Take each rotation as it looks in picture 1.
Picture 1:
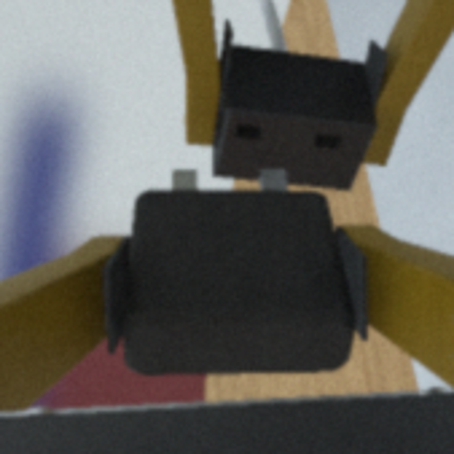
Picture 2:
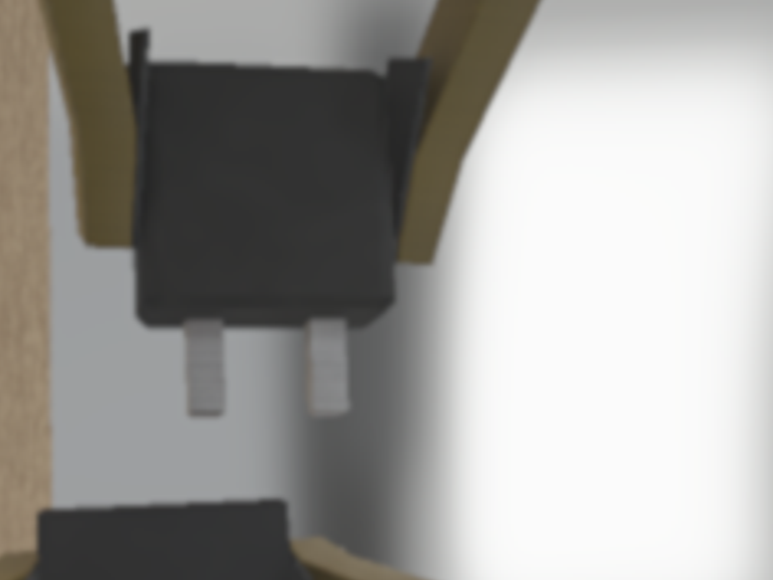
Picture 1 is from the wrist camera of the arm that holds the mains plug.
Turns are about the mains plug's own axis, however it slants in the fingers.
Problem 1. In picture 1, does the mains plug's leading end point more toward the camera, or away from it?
away
